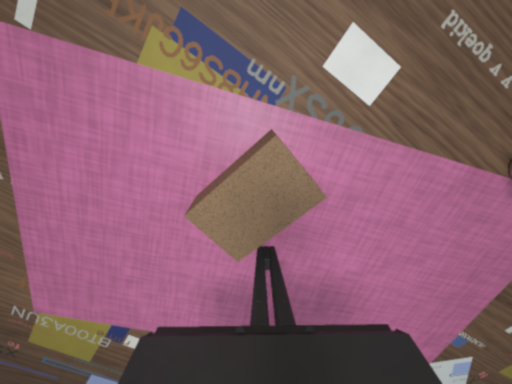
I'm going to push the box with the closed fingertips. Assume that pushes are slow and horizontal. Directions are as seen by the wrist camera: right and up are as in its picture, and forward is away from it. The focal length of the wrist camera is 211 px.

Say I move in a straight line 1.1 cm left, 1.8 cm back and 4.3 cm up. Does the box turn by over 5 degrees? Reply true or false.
true

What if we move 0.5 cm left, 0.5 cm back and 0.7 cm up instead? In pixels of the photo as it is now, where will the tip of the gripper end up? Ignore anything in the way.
(260, 244)

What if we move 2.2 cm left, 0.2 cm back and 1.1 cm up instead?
(238, 237)

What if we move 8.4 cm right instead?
(365, 250)
